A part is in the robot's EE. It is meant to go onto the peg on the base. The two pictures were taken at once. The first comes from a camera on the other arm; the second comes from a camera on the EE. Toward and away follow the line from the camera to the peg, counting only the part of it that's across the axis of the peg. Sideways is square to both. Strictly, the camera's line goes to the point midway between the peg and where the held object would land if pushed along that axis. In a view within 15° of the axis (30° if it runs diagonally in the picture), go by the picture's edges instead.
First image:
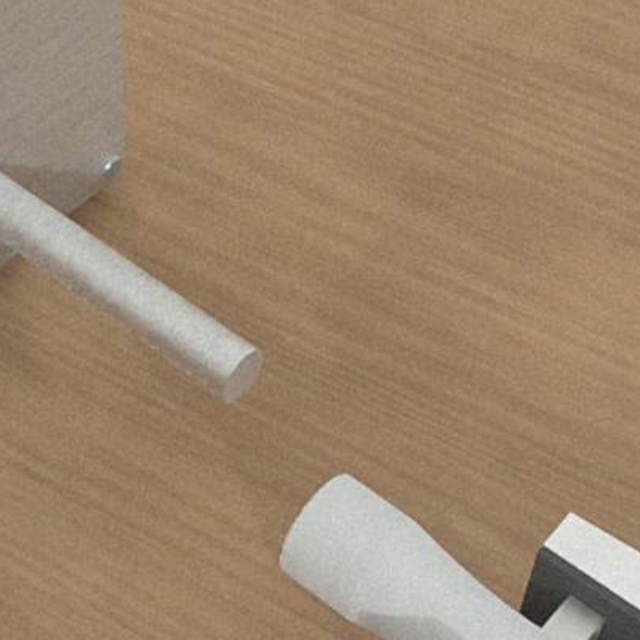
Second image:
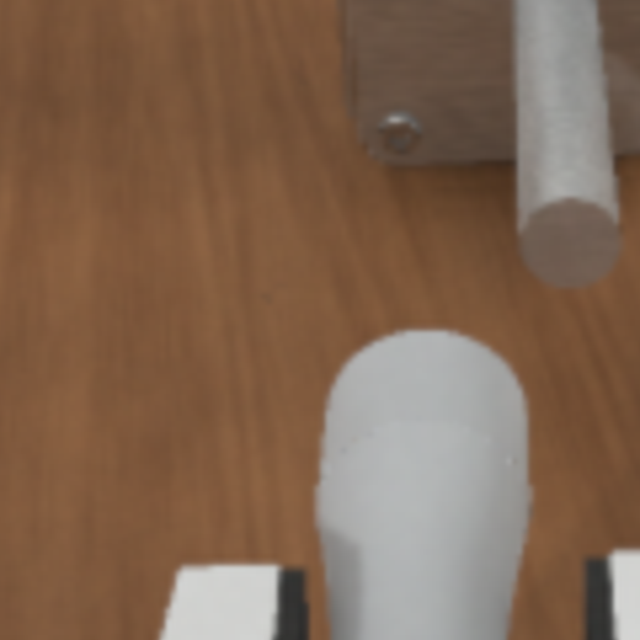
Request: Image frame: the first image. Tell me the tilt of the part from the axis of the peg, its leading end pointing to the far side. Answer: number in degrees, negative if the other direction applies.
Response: 0
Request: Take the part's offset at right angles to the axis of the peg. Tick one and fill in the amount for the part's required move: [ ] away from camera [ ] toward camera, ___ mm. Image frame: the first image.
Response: Away from camera, 5.9 mm
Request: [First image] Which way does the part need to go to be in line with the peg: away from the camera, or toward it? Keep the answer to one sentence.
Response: It needs to go away from the camera.
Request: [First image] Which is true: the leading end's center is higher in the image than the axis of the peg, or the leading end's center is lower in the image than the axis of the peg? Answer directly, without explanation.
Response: lower
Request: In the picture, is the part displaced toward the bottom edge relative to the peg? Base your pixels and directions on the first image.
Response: Yes
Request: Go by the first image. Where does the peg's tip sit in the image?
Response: (243, 376)
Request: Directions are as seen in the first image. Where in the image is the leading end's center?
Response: (315, 521)
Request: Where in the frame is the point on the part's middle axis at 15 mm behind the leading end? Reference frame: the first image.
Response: (399, 583)
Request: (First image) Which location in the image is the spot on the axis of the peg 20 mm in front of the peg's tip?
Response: (345, 448)
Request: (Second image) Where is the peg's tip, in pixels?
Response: (570, 243)
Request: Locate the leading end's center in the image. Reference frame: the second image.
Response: (426, 415)
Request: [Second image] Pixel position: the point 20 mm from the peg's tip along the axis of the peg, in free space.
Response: (578, 370)
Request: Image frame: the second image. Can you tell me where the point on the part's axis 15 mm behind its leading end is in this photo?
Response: (422, 535)
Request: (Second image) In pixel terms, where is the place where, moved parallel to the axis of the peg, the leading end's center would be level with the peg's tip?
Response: (433, 255)
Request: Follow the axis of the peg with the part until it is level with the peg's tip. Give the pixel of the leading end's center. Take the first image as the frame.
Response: (188, 428)
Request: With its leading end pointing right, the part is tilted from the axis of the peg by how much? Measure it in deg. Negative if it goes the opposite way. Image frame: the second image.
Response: 0
